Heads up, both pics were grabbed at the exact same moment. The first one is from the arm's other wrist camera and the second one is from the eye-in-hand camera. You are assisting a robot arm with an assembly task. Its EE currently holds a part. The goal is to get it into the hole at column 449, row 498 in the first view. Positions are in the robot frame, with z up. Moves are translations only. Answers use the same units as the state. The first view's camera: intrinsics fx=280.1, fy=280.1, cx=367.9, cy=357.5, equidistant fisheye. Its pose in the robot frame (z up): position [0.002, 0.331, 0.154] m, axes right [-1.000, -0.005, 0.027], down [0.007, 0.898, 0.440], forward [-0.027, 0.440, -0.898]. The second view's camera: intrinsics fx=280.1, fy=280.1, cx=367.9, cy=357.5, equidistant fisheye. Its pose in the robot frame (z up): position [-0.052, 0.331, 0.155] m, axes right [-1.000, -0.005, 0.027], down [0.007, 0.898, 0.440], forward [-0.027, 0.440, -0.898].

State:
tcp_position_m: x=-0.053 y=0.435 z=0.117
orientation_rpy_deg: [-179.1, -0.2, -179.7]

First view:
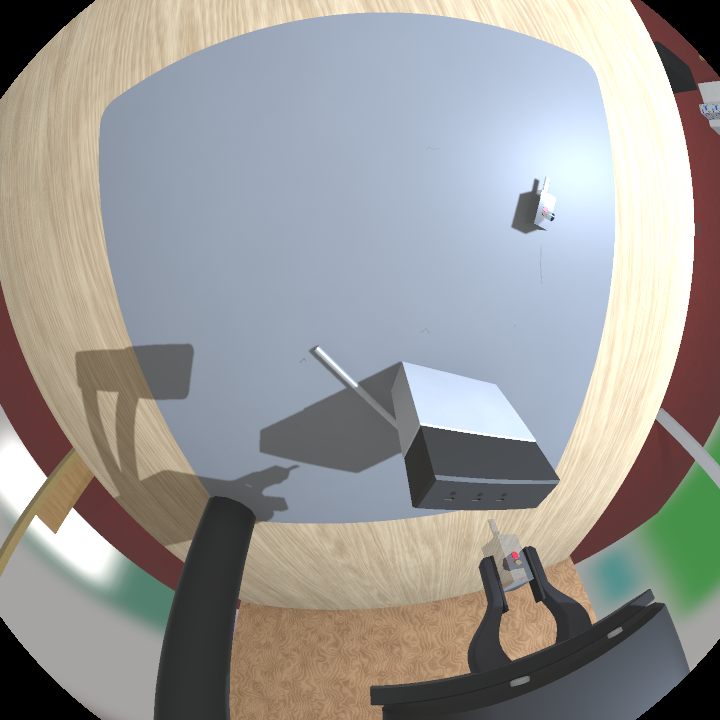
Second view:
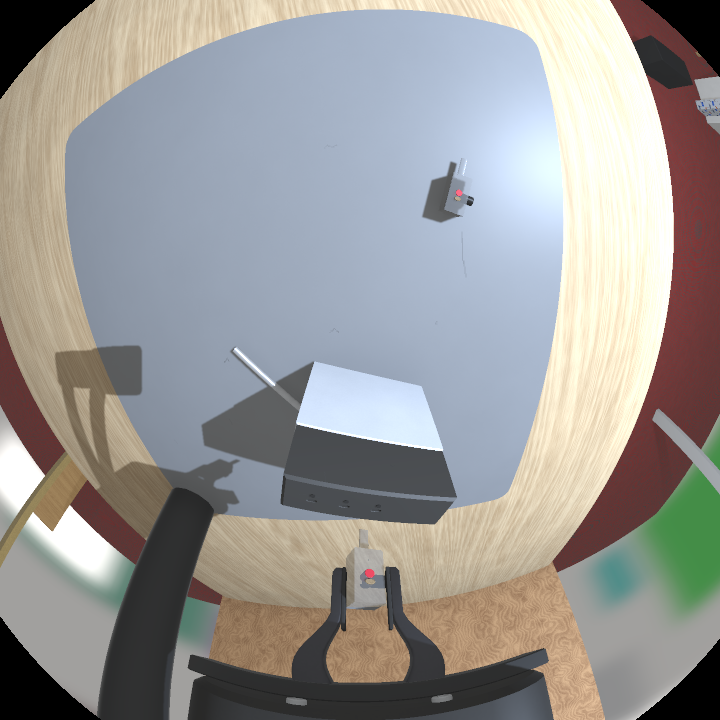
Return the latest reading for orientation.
[-179.1, -0.2, -179.7]
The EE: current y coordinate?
0.435
